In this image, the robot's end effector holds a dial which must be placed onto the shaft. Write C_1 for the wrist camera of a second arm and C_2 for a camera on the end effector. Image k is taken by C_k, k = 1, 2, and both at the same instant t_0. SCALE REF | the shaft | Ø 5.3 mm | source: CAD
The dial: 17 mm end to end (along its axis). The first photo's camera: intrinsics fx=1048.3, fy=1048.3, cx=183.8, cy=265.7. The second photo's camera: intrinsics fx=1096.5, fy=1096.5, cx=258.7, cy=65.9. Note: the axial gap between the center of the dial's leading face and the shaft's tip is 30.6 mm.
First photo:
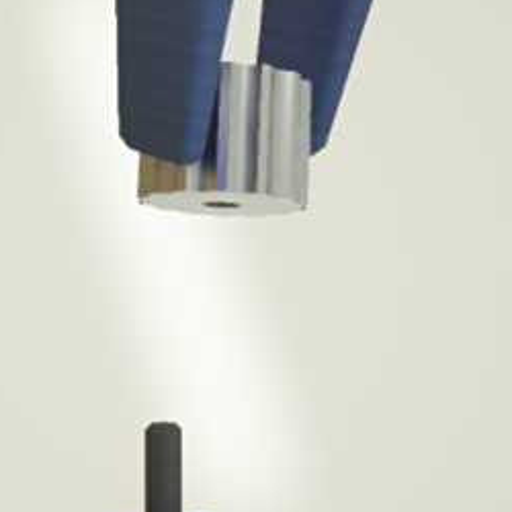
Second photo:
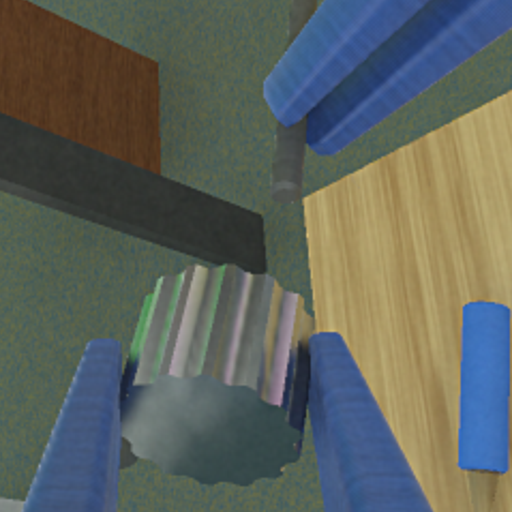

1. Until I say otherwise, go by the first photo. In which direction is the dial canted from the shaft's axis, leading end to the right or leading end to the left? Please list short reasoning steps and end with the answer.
Leading end at [221, 205]
10 mm back along its center line: [224, 135]
If it were straight, that would be at [221, 135]
The difference has a component of 3.4 px to the right
At about 7.01 px/mm, that's 3.4 / 7.01 = 0.5 mm
Its back end leans asin(0.5 / 10) = 3° that way, so its leading end points to the left
=> left

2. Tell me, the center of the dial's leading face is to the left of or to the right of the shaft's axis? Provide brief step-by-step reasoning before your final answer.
Leading end at [221, 205], shaft at [163, 422]
Gap along the axis ≈ 30.6 mm
Pushed straight on, it lands at [223, 422]
Its miss has a component of 59.7 px to the right
Scale that way ≈ 7.12 px/mm
Offset = 59.7 / 7.12 = 8.4 mm
=> right

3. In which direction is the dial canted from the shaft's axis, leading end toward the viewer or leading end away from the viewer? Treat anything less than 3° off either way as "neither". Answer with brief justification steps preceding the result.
Leading end at [221, 205]
10 mm back along its center line: [224, 135]
If it were straight, that would be at [221, 135]
The difference has a component of 0.5 px away from the viewer
At about 1.23 px/mm, that's 0.5 / 1.23 = 0.4 mm
Its back end leans asin(0.4 / 10) = 2° that way, so its leading end points toward the viewer
=> neither

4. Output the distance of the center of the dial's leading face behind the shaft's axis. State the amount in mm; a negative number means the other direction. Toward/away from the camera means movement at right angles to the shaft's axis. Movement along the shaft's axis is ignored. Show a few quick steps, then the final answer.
The first photo: leading end at [221, 205], shaft at [163, 422]
The second photo: leading end at [230, 322], shaft at [285, 196]
Let g be the gap along the axis, d the offset away from the first photo's camera, and s the offset to the right in the first photo
s ≈ 8.4 mm
In the first photo it looks 30.5 mm out along the axis: 1.0 g + 0.1 d = 30.5
In the second photo it looks -5.9 mm across the axis (right is positive): -0.75 d - 0.67 s = -5.9
Solving: g = 30.5 mm, d = 0.4 mm
=> 0.4
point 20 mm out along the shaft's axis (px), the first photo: [162, 280]
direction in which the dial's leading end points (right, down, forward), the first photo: [-0.04, 1.00, -0.09]
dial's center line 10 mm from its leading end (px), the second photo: [217, 383]
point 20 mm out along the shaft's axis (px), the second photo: [275, 293]
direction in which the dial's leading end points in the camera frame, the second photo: [0.15, -0.62, 0.77]
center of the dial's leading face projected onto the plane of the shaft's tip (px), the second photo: [251, 166]

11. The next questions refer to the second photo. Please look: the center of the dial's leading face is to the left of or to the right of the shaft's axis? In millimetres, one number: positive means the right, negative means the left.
-6.0

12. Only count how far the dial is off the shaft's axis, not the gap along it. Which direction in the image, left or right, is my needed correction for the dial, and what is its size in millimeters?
Right, 6.0 mm
